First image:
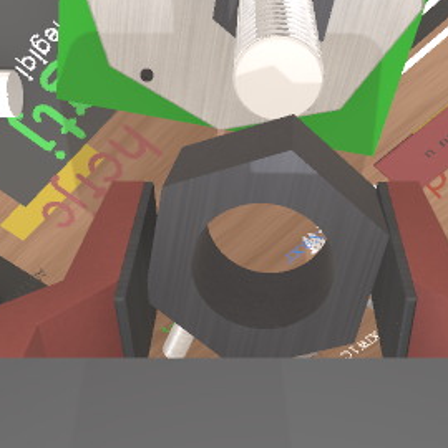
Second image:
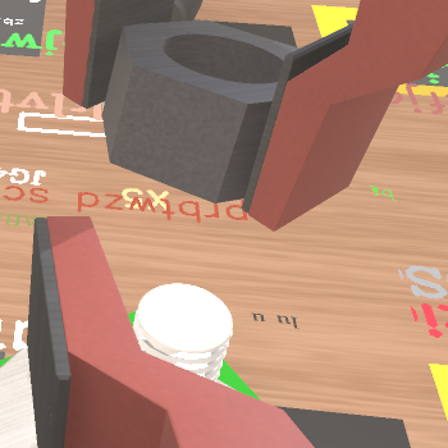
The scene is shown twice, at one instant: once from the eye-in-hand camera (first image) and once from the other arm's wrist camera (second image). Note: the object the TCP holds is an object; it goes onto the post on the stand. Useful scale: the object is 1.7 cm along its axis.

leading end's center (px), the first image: (268, 218)
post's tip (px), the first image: (278, 81)
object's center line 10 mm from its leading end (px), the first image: (265, 246)
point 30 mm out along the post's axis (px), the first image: (281, 152)
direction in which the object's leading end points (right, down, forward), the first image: [0.05, -0.43, 0.90]
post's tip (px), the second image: (185, 314)
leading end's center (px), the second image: (197, 151)
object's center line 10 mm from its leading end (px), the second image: (213, 97)
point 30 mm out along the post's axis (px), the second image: (215, 199)
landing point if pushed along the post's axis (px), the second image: (157, 320)
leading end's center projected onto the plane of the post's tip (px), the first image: (267, 105)
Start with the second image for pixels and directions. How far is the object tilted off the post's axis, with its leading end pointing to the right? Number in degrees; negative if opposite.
-3
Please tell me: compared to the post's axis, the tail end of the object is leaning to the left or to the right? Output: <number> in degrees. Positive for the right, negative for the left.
+3
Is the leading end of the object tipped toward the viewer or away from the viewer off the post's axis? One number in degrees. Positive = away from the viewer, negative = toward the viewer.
-10
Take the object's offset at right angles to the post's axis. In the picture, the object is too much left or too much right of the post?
Too much left
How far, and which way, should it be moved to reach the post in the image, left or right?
5.0 mm right
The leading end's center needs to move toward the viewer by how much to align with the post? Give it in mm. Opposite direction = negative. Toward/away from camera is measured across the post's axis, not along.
-3.6
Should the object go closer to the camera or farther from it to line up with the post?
Farther
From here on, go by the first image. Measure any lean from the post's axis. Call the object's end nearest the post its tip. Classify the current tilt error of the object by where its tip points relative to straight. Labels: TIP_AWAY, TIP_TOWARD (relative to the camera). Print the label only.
TIP_AWAY
